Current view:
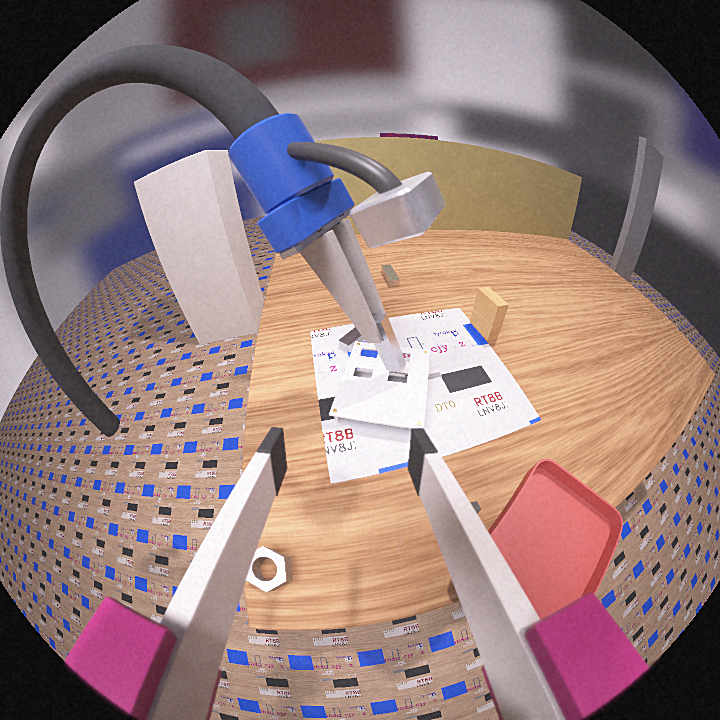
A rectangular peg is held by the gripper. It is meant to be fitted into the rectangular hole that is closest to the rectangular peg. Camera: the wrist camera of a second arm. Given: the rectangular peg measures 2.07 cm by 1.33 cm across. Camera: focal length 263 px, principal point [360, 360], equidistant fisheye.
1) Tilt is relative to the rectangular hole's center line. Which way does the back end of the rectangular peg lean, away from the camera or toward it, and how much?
Toward the camera, 3.5 degrees.

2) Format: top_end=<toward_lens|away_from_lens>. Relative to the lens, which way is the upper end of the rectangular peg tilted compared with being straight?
top_end=toward_lens

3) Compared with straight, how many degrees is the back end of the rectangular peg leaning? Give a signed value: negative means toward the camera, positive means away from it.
-3.5°

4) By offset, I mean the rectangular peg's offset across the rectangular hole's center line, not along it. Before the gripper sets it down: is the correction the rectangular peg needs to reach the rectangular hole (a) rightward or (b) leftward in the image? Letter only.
a

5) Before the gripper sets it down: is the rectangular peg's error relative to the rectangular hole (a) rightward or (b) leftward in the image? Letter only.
b

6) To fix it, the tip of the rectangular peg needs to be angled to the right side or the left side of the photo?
It needs to be angled to the left side.

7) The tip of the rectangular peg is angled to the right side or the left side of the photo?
It is angled to the right side.

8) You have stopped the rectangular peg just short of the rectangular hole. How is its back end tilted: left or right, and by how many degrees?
Left, 18.4°

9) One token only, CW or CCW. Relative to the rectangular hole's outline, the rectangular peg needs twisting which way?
CCW

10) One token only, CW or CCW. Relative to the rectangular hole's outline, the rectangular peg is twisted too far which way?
CW

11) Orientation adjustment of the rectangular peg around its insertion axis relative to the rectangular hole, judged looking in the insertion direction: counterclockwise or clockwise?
counterclockwise
